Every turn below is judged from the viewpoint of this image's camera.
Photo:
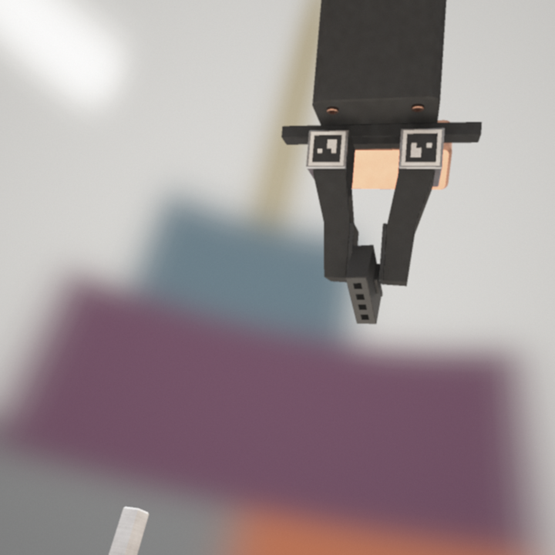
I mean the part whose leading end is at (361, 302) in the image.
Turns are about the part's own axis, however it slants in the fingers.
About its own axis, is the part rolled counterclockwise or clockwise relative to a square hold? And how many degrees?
Counterclockwise, 8 degrees

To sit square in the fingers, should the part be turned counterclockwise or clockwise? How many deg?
Clockwise, 8 degrees

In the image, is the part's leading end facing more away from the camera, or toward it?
Toward
